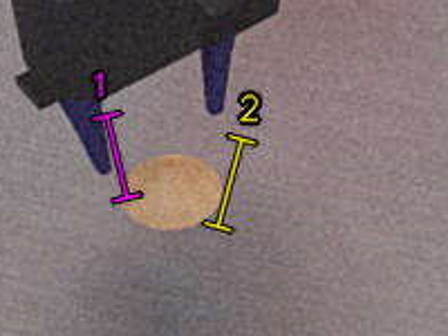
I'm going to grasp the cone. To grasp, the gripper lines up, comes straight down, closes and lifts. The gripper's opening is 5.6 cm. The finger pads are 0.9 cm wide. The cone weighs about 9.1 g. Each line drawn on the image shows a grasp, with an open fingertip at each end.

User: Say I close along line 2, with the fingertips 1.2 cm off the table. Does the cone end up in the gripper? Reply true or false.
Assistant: false
